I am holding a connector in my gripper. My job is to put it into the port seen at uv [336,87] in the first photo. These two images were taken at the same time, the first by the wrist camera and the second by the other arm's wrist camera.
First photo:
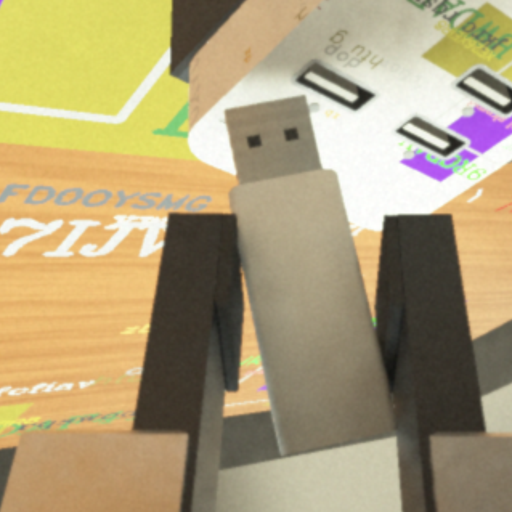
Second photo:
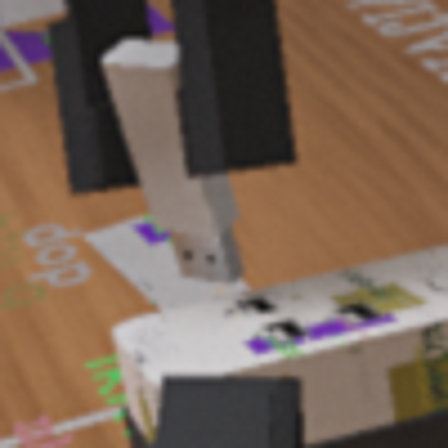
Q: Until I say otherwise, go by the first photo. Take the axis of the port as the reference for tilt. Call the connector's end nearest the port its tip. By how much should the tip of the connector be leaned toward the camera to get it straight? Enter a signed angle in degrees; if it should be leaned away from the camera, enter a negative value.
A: -19°

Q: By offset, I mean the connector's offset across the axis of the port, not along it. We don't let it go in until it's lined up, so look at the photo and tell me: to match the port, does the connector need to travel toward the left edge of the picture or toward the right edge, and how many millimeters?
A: Toward the right edge, 11 mm

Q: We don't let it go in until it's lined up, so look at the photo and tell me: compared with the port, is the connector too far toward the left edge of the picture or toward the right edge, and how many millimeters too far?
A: Toward the left edge, 11 mm

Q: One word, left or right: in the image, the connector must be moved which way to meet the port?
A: right

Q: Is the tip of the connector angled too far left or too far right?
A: Too far left

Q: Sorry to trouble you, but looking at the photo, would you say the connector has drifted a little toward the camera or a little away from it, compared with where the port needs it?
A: toward

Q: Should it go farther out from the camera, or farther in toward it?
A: Farther out from the camera, 3 mm.

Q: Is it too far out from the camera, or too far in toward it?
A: Too far in toward the camera, 3 mm.

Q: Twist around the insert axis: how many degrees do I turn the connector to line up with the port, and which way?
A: 39°, clockwise

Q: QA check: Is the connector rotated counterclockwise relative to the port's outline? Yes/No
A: Yes
